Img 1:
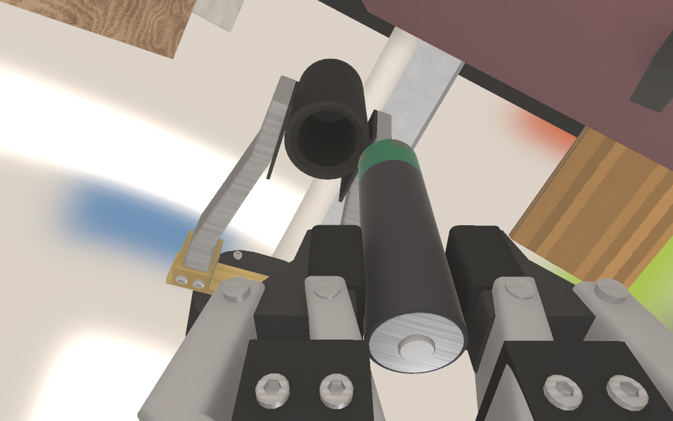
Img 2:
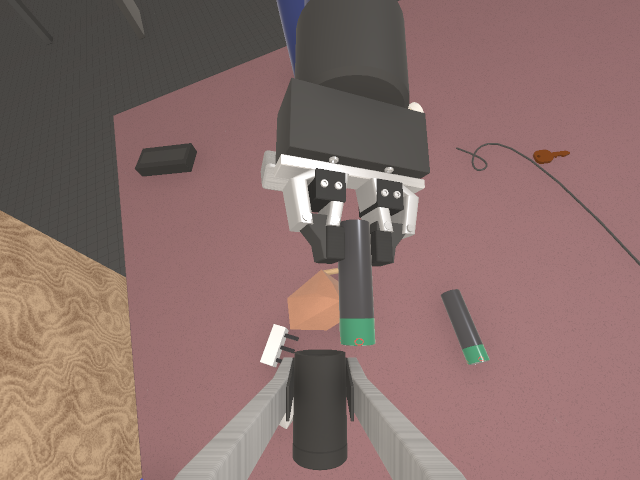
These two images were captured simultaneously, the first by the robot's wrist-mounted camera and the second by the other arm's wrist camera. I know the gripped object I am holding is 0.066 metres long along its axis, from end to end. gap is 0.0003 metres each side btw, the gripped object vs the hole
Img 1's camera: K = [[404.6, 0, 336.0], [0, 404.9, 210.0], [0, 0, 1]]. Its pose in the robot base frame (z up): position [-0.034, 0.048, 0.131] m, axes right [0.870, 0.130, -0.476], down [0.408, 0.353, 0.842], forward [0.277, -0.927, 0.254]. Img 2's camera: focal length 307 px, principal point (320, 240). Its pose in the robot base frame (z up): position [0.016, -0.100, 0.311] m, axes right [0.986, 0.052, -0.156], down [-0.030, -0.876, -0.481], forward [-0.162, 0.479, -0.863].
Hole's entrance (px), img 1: (326, 142)
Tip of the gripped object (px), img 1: (387, 165)
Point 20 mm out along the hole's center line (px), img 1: (324, 174)
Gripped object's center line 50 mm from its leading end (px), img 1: (406, 283)
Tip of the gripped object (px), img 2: (357, 344)
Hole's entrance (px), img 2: (320, 352)
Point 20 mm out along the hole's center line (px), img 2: (320, 312)
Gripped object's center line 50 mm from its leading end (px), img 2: (354, 249)
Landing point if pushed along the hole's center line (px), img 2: (357, 352)
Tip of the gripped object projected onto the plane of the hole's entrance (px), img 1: (386, 159)

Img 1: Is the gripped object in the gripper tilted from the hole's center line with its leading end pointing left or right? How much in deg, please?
Right, 1°

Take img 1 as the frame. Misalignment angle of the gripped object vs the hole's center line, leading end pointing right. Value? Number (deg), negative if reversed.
1

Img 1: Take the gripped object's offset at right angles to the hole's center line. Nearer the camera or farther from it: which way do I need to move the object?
Nearer the camera.

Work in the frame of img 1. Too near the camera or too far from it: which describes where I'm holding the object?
Too far from it.

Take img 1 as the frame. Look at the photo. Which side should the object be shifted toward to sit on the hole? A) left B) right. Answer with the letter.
A

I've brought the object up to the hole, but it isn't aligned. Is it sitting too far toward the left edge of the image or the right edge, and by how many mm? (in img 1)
The right edge, 18.2 mm

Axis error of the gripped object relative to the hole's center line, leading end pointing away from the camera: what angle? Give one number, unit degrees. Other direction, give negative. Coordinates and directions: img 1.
0

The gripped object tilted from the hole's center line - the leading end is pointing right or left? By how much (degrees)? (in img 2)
Right, 1°
